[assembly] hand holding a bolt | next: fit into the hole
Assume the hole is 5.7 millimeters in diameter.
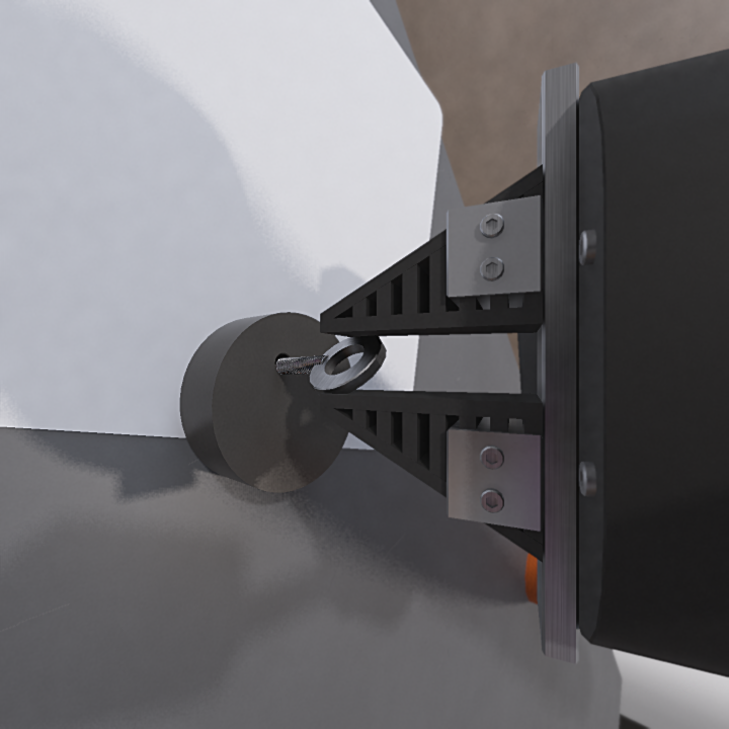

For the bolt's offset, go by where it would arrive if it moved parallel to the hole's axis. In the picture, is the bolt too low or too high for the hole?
It's too low in the picture.
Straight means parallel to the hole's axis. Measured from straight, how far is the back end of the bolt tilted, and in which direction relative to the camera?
2.6°, toward the camera
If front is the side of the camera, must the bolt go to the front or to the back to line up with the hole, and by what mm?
To the back, 1 mm.
